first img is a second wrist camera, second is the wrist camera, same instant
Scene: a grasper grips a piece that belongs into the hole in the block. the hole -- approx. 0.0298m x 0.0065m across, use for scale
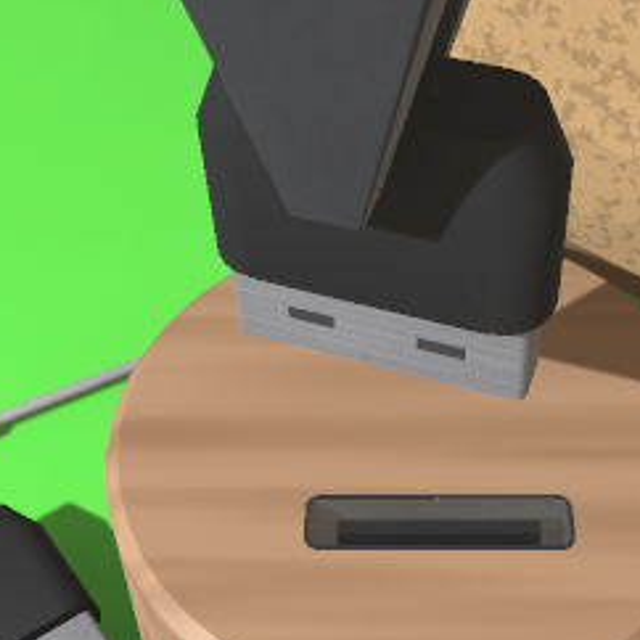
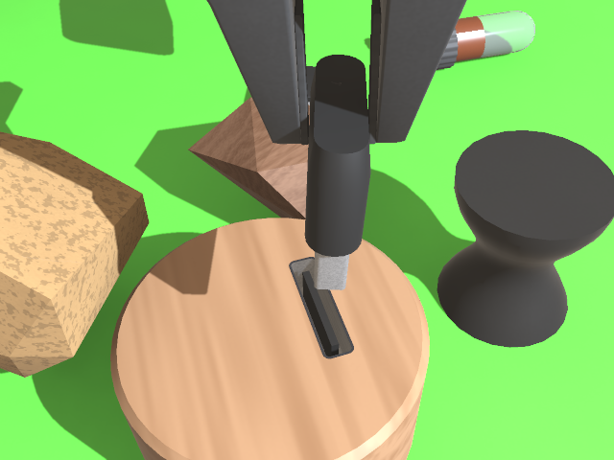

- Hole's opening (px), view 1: (438, 522)
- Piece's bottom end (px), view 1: (386, 344)
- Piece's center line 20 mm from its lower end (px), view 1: (382, 201)
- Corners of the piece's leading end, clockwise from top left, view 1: (260, 288), (540, 356), (524, 404), (238, 332)
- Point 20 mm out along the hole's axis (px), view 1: (443, 412)
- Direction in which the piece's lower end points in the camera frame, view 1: [0.06, 0.63, 0.77]
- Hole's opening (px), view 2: (319, 304)
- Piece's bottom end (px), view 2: (330, 233)
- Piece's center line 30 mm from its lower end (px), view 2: (339, 117)
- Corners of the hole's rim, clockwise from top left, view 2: (290, 263), (313, 257), (352, 350), (326, 357)
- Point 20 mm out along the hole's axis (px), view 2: (319, 251)
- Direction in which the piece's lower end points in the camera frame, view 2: [-0.03, 0.68, 0.73]
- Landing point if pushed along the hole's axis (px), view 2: (329, 322)
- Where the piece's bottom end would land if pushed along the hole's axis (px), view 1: (388, 526)

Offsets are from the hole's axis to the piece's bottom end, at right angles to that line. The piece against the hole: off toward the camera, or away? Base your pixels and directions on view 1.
toward the camera

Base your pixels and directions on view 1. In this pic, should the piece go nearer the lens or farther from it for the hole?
Farther

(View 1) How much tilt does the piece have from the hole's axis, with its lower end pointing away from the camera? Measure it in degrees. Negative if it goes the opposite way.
3

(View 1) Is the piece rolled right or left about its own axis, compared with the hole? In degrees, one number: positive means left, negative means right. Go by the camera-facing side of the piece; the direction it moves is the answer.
19

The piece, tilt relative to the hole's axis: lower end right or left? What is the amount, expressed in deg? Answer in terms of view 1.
Right, 1°

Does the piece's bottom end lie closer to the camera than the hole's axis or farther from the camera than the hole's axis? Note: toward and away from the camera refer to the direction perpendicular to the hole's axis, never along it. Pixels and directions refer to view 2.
Closer
